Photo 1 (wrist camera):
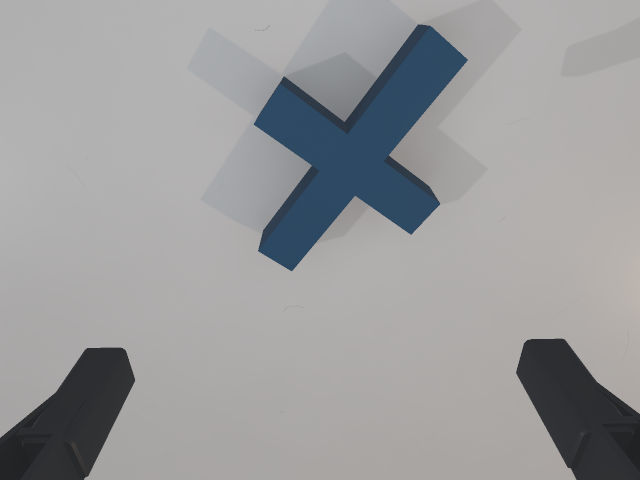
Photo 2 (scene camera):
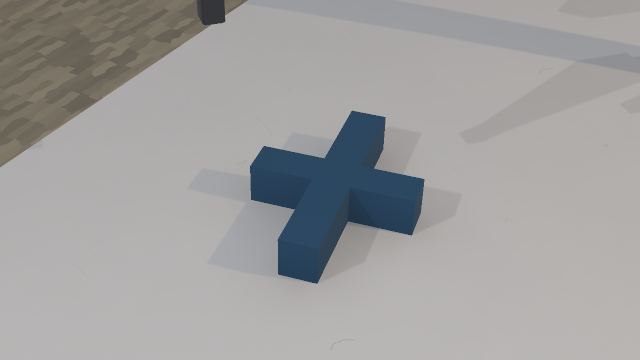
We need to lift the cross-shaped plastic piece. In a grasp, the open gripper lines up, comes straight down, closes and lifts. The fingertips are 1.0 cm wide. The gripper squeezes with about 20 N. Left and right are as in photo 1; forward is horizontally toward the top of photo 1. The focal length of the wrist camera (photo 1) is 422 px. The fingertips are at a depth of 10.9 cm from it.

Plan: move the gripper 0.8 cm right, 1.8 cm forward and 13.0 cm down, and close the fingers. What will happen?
It's held firmly, and lifts cleanly.

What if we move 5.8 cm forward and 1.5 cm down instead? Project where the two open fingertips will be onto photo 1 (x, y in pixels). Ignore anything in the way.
(101, 125) and (550, 115)

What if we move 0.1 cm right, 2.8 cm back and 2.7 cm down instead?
(181, 367) and (469, 361)

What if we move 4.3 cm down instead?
(179, 272) and (466, 266)

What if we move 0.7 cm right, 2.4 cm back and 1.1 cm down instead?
(184, 395) and (508, 389)
